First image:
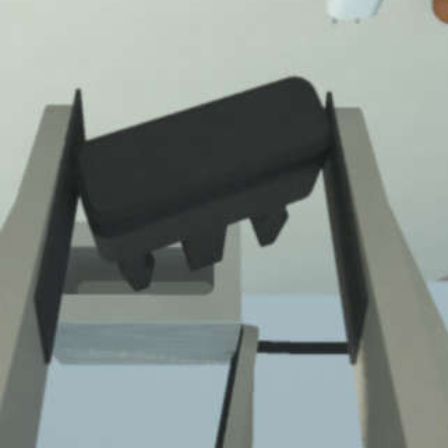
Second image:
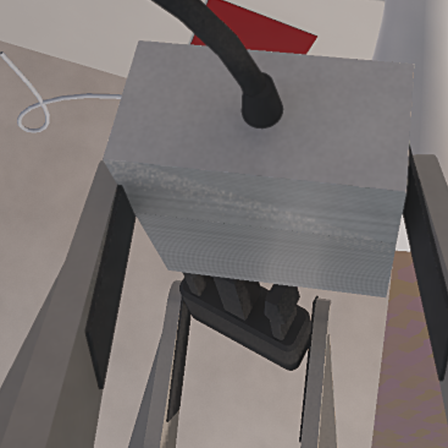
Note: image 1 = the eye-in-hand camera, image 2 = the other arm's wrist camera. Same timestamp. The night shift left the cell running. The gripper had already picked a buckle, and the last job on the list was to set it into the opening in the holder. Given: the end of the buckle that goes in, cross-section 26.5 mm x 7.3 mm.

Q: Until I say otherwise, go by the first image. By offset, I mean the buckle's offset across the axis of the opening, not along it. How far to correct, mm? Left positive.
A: 11 mm

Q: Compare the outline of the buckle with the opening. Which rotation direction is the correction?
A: Clockwise

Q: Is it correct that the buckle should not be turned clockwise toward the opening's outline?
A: No

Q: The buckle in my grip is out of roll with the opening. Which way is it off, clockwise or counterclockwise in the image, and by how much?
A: Counterclockwise, by 20°.

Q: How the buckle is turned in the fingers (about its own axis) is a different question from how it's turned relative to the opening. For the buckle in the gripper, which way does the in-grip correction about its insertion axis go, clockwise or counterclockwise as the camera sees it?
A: clockwise

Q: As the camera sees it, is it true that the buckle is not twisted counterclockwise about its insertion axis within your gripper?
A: No

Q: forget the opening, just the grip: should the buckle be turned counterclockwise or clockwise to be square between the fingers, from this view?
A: clockwise
